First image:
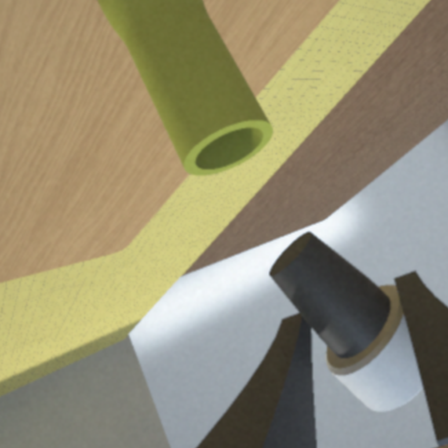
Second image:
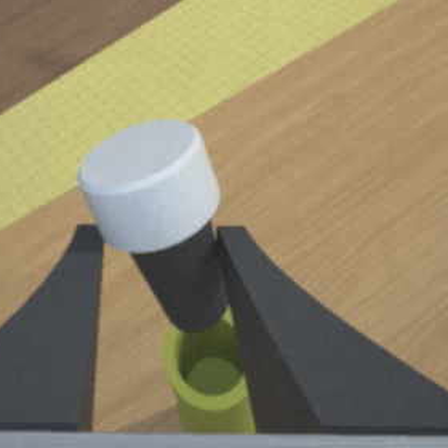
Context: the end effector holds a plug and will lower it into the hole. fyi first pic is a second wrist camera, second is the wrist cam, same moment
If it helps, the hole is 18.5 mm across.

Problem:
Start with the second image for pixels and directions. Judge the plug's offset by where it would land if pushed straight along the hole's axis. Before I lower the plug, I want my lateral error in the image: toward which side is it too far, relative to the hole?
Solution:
The left.
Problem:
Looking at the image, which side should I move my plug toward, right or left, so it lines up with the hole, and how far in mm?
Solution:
Right, 0.8 mm
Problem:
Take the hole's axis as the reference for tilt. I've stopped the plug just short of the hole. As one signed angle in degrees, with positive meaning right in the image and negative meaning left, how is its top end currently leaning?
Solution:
-9°
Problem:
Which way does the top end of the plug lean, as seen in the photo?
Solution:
Left
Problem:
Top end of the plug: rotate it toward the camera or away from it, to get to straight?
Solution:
Toward
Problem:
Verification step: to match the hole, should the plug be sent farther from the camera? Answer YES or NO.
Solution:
NO
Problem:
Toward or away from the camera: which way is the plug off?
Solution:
Away from the camera
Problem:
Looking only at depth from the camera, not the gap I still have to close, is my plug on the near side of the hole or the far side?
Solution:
It's on the far side.
